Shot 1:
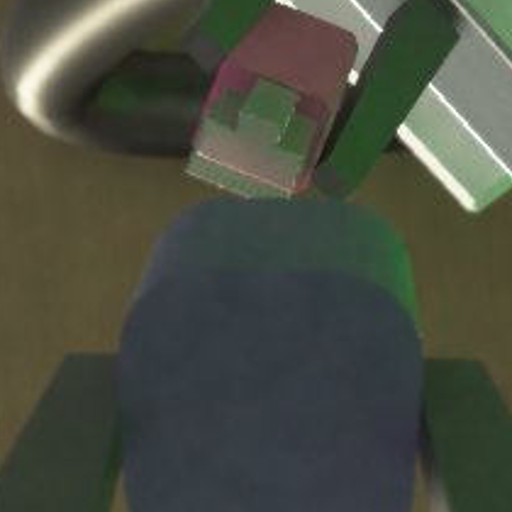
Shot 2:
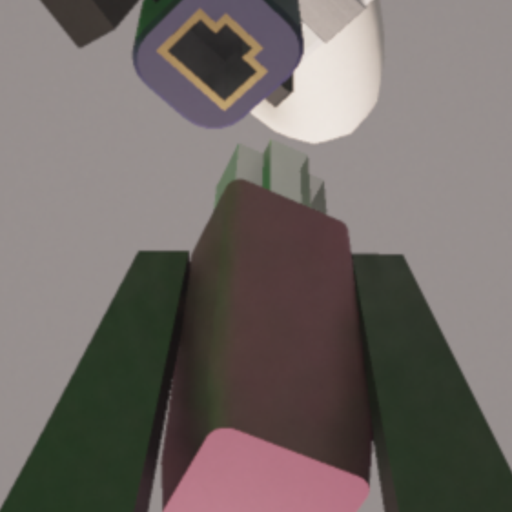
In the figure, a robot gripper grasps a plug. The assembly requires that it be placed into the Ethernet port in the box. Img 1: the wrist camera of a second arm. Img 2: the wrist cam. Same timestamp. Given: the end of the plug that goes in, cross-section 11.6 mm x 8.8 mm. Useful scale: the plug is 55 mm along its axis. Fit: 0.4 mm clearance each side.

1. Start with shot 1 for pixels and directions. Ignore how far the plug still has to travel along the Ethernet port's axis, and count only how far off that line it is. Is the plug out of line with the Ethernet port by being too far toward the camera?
Yes

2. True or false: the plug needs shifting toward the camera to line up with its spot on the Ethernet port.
False

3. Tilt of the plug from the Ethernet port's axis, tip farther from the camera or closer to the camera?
farther

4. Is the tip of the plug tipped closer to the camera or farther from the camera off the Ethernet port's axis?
farther

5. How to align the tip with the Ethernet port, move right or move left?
right

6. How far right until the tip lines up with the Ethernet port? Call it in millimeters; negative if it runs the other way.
6.0

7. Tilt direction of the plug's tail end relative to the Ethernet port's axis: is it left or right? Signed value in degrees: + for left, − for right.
-5

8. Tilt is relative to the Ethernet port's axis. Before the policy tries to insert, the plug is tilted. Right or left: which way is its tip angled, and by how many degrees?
Left, 5 degrees

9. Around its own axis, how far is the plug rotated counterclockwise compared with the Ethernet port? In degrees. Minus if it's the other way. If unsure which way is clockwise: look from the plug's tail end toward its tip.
20

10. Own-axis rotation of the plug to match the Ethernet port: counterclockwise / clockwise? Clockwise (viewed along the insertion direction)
clockwise
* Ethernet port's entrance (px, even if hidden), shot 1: (277, 345)
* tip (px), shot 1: (244, 165)
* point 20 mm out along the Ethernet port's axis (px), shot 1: (286, 268)
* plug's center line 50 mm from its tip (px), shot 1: (297, 62)
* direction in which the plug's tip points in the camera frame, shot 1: [-0.16, 0.44, -0.88]
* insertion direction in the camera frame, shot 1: [-0.07, 0.41, -0.91]
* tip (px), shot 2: (269, 182)
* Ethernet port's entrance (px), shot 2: (212, 61)
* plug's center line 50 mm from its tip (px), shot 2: (265, 457)
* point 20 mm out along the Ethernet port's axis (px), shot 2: (209, 122)
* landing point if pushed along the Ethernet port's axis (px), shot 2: (263, 58)
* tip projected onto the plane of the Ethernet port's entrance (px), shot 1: (216, 279)

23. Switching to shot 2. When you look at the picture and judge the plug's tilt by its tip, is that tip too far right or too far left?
The tip is too far right.

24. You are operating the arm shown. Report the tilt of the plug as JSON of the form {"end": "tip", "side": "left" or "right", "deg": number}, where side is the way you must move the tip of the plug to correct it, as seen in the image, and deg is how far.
{"end": "tip", "side": "left", "deg": 2}
